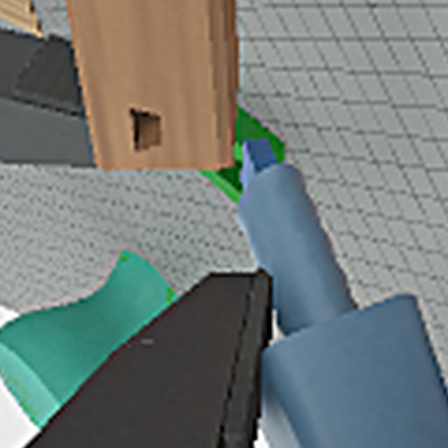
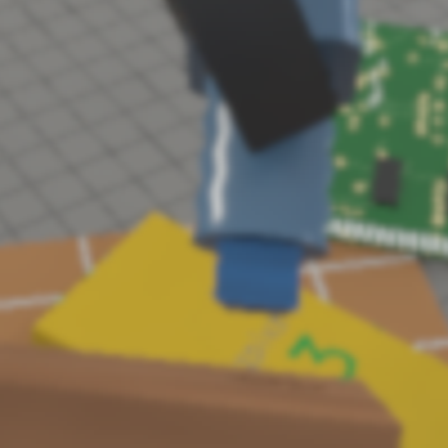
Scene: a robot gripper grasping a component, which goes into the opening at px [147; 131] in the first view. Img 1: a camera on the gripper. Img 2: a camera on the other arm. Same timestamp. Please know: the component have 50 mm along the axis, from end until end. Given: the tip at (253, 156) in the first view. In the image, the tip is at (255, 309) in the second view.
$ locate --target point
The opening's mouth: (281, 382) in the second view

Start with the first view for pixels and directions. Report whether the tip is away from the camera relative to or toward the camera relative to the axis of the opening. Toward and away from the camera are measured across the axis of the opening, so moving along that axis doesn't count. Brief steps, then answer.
The first view: tip at (253, 156), opening at (147, 131)
The second view: tip at (255, 309), opening at (281, 382)
Let g be the gap along the axis, d the offset away from the first view's camera, and s the offset to the right in the first view
s ≈ 11.8 mm
In the first view it looks 1.7 mm out along the axis: 0.82 g + 0.57 d - 0.03 s = 1.7
In the second view it looks -2.8 mm across the axis (right is positive): 1.0 d + 0.03 s = -2.8
Solving: g = 4.7 mm, d = -3.2 mm
So: toward

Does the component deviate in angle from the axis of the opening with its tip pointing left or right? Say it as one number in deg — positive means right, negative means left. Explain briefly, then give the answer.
Tip at (253, 156)
30 mm back along its center line: (358, 418)
If it were straight, that would be at (238, 443)
The difference has a component of 118.9 px right
At about 11.0 px/mm, that's 118.9 / 11.0 = 10.8 mm
Its rear end leans asin(10.8 / 30) = 21° that way, so its tip points left
So: -21

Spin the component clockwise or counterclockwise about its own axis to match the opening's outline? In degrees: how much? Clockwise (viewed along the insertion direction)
counterclockwise, 3°
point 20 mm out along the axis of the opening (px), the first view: (124, 301)
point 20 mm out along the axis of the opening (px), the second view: (298, 137)
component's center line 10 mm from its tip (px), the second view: (262, 205)
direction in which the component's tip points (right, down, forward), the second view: [-0.12, 0.85, -0.51]
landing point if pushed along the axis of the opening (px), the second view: (251, 362)
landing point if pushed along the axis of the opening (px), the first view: (255, 120)
